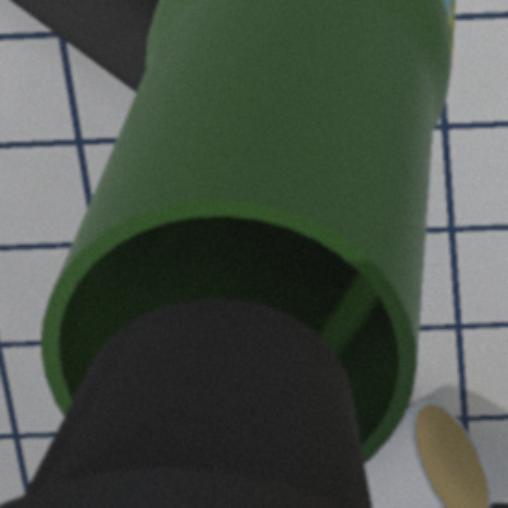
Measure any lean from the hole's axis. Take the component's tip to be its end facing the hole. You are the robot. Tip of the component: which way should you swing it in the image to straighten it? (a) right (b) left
a
